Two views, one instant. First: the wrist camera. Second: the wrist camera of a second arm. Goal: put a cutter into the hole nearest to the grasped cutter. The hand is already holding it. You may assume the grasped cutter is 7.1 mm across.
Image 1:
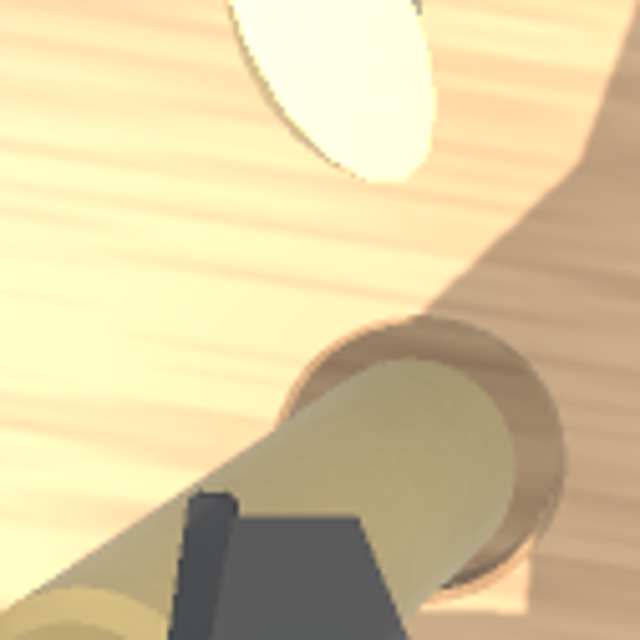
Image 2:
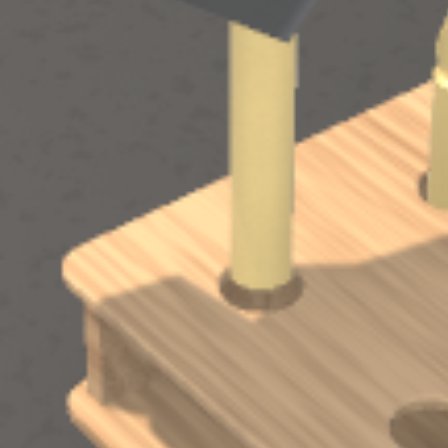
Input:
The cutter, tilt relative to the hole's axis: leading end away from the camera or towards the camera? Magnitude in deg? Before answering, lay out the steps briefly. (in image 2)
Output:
If it were straight, the cutter would be seen about 51° from end-on
It's seen about 61° from end-on
Its rear end leans 61 - 51 = 10° away from the camera, so its leading end points towards the camera
Answer: 10° towards
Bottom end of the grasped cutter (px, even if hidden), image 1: (414, 464)
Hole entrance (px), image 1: (418, 460)
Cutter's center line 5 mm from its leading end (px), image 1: (378, 492)
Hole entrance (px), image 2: (260, 284)
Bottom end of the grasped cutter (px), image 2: (260, 279)
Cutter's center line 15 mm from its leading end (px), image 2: (262, 158)
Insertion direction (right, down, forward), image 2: [0.04, 0.80, 0.60]
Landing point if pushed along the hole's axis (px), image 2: (260, 283)
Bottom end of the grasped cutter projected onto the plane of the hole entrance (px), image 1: (416, 457)
